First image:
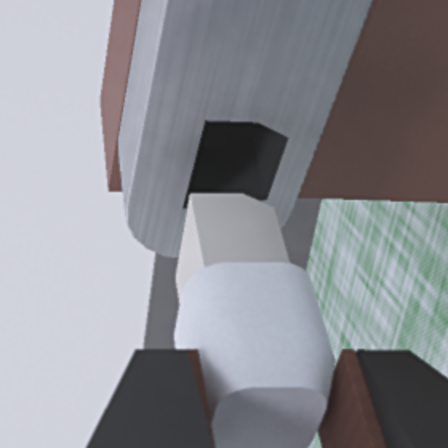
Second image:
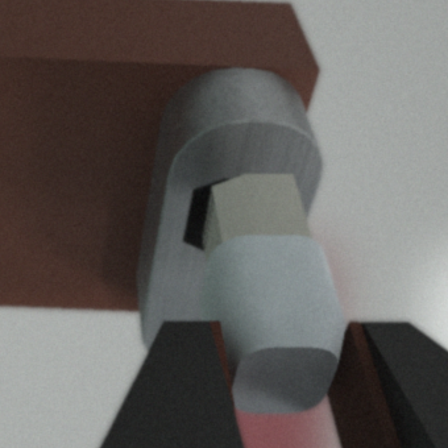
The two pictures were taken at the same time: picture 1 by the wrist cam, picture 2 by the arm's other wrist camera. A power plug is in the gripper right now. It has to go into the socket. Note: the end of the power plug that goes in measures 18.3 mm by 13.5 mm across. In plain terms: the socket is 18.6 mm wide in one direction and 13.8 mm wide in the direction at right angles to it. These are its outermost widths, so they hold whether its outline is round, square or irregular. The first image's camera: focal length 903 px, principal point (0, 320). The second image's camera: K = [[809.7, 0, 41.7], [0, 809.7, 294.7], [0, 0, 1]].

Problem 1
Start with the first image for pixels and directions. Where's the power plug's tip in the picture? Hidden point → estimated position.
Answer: (223, 236)

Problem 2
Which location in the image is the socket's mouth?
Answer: (235, 168)

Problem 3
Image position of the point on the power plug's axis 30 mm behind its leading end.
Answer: (255, 380)

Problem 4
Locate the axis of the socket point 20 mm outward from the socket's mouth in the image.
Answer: (256, 257)

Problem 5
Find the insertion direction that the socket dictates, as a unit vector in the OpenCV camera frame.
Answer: [0.01, -0.77, 0.64]

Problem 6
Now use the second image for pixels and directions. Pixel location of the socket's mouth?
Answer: (223, 217)

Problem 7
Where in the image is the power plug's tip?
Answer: (244, 213)

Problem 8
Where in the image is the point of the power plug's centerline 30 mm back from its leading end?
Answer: (273, 342)

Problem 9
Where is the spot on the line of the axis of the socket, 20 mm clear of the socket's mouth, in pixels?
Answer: (238, 289)

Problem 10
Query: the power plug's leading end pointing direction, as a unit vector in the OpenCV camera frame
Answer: [0.02, -0.74, 0.68]

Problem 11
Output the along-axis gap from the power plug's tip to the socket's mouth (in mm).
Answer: 8.0 mm

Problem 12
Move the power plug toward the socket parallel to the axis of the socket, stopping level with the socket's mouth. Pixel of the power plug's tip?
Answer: (237, 186)

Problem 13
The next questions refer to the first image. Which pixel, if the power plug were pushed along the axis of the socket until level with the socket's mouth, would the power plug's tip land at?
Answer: (217, 202)

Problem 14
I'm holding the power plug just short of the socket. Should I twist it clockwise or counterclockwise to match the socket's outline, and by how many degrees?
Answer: Clockwise, 3 degrees.

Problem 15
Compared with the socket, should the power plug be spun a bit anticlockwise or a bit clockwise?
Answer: clockwise

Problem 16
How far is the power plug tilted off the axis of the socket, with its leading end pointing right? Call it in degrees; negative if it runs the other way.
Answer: -1

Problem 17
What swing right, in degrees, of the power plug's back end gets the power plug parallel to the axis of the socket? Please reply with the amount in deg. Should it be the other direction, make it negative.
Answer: -1

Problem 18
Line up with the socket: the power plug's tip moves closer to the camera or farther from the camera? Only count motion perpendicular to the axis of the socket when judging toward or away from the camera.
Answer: Closer

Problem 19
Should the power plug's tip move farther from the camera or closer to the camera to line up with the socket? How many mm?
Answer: Closer, 6.6 mm

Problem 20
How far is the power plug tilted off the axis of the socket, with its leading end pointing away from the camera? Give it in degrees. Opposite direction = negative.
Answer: 3

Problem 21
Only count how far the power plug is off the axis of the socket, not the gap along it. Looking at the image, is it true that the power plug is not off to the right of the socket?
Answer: Yes

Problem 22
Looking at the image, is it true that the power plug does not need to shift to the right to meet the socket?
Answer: No

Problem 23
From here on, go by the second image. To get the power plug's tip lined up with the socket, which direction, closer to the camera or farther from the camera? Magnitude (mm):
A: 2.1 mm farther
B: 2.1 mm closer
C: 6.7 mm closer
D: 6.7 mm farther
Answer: D

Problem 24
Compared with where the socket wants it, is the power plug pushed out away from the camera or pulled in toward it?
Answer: Pulled in
